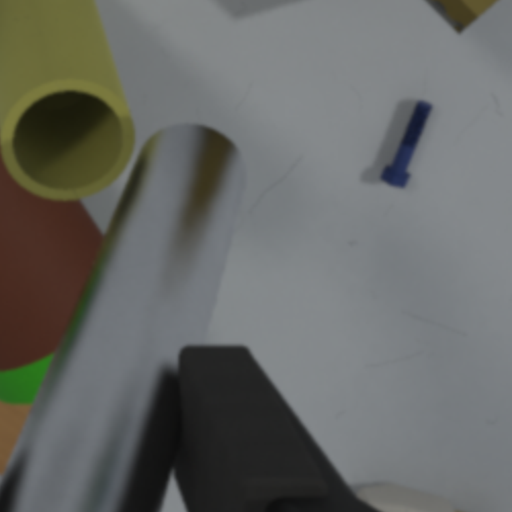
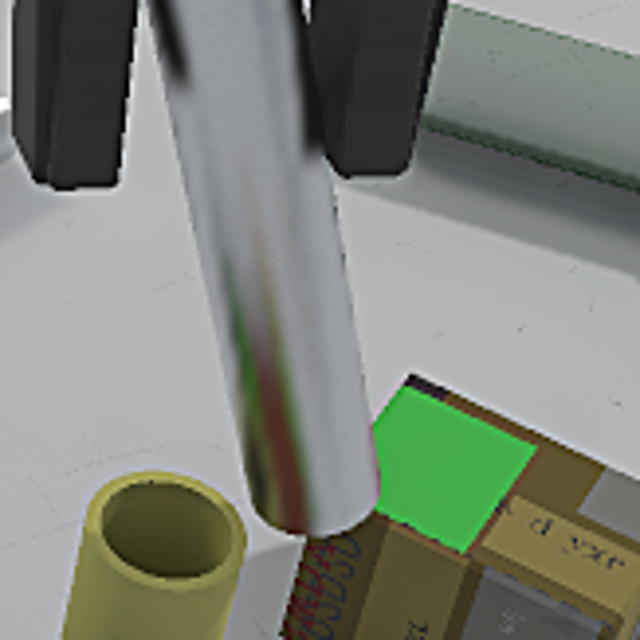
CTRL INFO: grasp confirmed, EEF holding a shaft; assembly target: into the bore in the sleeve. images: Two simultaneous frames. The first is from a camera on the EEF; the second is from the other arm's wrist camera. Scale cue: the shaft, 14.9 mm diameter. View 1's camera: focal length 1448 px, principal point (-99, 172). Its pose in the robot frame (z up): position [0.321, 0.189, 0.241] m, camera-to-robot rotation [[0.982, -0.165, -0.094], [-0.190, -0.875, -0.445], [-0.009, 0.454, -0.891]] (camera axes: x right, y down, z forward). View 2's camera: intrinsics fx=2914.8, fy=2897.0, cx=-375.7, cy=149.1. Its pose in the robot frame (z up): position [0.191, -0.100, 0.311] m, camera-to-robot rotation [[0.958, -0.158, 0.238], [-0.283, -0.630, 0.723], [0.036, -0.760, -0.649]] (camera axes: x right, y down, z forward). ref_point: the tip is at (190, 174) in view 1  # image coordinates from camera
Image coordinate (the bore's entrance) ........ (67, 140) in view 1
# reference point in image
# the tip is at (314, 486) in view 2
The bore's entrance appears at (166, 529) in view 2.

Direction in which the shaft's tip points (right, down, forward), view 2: [0.27, 0.71, 0.65]
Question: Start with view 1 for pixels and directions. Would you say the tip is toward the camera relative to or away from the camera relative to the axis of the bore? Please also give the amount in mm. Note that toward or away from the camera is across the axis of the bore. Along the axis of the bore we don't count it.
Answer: Away, 6 mm
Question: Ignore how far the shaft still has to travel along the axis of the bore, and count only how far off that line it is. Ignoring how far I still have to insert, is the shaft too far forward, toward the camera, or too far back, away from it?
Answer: It's too far back.
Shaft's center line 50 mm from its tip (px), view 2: (257, 179)
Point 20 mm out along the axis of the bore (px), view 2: (194, 409)
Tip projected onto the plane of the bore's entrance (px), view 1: (181, 149)
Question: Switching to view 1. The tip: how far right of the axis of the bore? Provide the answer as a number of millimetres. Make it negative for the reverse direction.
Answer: +15
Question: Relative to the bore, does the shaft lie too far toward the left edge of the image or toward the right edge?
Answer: It lies too far toward the right edge.
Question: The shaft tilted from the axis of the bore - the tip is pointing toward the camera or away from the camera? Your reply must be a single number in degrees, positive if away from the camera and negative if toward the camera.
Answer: +6
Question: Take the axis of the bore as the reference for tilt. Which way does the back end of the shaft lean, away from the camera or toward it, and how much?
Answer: Toward the camera, 6 degrees.
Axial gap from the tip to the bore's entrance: 8 mm
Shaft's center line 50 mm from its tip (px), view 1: (120, 379)
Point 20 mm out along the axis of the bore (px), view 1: (82, 209)
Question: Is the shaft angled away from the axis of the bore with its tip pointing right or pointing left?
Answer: Right
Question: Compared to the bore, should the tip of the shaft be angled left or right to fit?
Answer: Left.
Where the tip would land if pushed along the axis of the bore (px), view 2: (302, 530)
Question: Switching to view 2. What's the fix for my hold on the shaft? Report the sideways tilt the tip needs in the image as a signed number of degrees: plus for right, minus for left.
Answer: -16°
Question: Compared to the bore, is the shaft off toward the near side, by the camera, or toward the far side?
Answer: Toward the far side, 6 mm.
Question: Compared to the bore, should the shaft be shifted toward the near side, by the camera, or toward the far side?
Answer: Toward the near side, 6 mm.
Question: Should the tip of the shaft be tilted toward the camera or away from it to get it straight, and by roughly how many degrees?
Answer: Toward the camera, 8°
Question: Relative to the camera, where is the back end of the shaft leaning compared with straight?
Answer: Toward the camera
